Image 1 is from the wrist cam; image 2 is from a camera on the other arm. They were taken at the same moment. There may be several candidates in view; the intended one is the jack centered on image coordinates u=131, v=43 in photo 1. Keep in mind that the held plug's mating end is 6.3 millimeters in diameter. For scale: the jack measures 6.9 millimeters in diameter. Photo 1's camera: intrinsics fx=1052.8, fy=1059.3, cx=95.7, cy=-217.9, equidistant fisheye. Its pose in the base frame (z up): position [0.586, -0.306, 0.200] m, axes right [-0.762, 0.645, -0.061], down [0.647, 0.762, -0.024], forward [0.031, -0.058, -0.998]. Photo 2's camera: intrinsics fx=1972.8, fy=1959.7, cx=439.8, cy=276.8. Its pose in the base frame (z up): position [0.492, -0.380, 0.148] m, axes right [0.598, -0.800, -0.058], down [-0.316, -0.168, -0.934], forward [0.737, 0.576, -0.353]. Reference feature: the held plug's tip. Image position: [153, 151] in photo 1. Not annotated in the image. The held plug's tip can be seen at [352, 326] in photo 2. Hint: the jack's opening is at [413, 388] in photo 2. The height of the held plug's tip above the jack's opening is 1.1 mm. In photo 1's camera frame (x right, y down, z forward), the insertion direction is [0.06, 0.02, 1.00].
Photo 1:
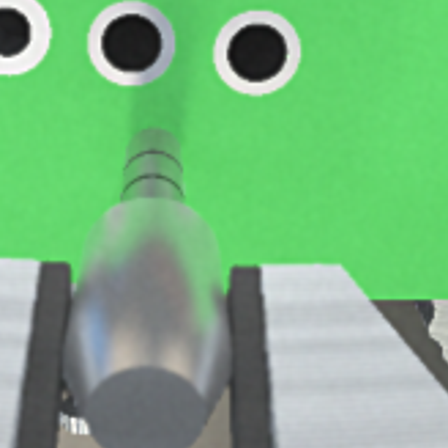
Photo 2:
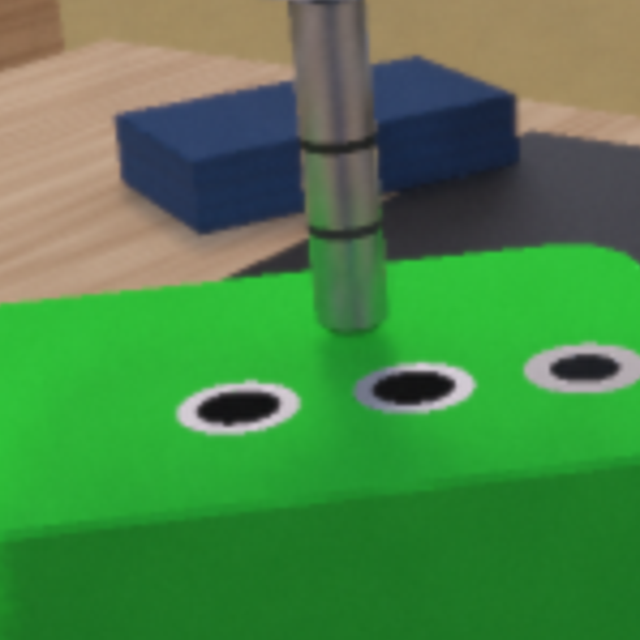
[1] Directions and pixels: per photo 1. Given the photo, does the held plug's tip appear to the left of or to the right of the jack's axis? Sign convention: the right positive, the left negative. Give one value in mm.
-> 3.3
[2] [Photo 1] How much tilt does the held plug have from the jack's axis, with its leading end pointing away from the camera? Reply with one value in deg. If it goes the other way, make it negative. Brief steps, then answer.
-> If it were straight, the held plug would be seen about 19° from end-on
It's seen about 19° from end-on
Its rear end leans 19 - 19 = 0°
Final answer: 0
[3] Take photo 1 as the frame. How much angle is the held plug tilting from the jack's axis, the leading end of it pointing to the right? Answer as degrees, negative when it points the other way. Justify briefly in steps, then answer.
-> Leading end at [153, 151]
50 mm back along its center line: [146, 376]
If it were straight, that would be at [146, 376]
The difference has a component of 0.0 px to the left
At about 14.67 px/mm, that's 0.0 / 14.67 = 0.0 mm
Its rear end leans asin(0.0 / 50) = 0° that way
Final answer: 0
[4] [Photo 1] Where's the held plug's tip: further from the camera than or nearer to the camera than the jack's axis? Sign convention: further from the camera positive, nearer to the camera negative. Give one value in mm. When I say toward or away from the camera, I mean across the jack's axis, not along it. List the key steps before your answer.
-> Photo 1: leading end at [153, 151], jack at [131, 43]
Photo 2: leading end at [352, 326], jack at [413, 388]
Let g be the gap along the axis, d the offset away from photo 1's camera, and s the offset to the right in photo 1
s ≈ 3.3 mm
In photo 1 it looks 11.9 mm out along the axis: 0.22 g + 0.97 d - 0.06 s = 11.9
In photo 2 it looks 5.7 mm out along the axis: 0.91 g + 0.4 d - 0.05 s = 5.7
Solving: g = 1.1 mm, d = 12.2 mm
Final answer: 12.2
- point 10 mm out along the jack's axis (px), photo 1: [128, 64]
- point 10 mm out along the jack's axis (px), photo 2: [405, 273]
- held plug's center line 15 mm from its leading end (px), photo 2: [339, 160]
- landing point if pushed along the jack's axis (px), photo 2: [353, 337]
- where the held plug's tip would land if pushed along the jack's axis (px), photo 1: [153, 148]
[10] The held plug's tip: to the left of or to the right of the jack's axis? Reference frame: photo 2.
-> left
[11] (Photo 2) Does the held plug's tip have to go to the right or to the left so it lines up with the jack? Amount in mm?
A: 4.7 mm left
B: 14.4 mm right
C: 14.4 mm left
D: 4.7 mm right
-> D
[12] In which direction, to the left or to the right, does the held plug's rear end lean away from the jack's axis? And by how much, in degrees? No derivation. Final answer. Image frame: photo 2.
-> 0 degrees
